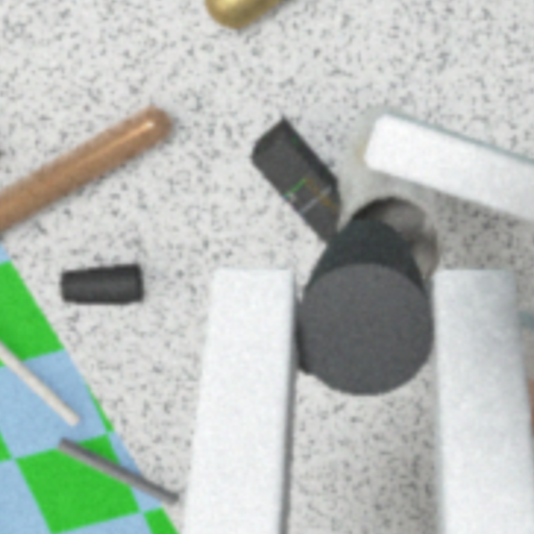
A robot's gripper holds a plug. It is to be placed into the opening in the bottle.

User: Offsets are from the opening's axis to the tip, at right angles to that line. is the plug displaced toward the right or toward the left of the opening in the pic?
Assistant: toward the left
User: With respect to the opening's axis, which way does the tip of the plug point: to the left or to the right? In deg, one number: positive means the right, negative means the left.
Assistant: 0
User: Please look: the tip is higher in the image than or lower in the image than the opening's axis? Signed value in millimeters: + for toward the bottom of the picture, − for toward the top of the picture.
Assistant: -2.5
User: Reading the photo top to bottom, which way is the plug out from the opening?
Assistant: Toward the top
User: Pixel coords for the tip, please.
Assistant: (367, 262)
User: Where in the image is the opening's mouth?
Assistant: (389, 244)
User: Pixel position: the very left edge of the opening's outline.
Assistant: (342, 243)
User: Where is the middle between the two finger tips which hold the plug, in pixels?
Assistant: (364, 289)
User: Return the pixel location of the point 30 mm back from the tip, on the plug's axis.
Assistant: (364, 314)
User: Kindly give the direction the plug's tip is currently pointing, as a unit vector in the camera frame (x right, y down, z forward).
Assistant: [0.02, -0.32, 0.95]
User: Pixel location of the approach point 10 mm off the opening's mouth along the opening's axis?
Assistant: (390, 256)
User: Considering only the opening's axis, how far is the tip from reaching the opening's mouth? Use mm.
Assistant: Can't tell exactly from nearly end-on: probably 15 to 36 mm. A side view would help.
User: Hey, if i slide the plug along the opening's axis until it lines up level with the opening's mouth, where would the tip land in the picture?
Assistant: (369, 232)
